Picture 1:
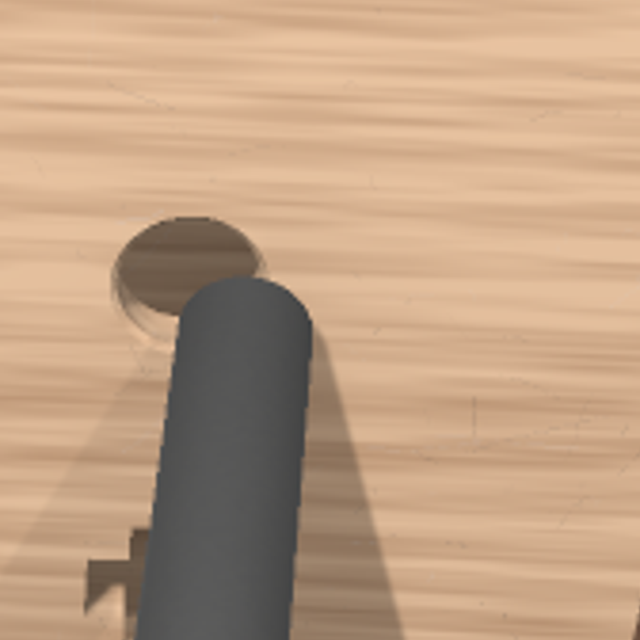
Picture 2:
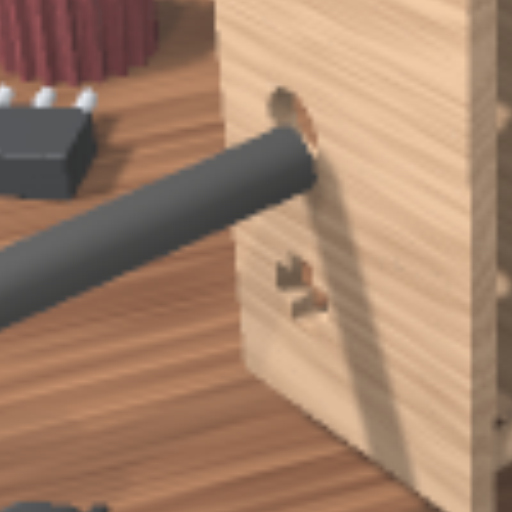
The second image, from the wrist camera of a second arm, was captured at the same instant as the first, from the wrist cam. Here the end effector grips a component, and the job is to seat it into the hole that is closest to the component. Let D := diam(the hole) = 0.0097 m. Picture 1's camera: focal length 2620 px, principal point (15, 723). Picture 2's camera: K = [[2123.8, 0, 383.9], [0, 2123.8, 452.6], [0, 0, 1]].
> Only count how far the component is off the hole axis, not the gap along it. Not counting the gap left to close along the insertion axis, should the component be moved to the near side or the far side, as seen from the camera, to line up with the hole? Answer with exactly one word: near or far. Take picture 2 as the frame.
far
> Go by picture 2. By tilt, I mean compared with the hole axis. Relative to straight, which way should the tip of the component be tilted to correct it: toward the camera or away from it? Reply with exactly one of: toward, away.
away
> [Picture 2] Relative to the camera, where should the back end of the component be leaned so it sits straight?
Toward the camera
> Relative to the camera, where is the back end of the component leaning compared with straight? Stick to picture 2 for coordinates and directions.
Away from the camera
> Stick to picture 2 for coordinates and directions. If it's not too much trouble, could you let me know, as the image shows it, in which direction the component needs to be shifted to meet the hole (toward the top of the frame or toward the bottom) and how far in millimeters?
Toward the top of the frame, 4 mm
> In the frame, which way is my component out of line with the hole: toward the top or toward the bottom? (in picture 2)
bottom
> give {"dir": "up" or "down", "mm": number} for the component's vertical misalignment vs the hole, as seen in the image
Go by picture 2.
{"dir": "down", "mm": 4}
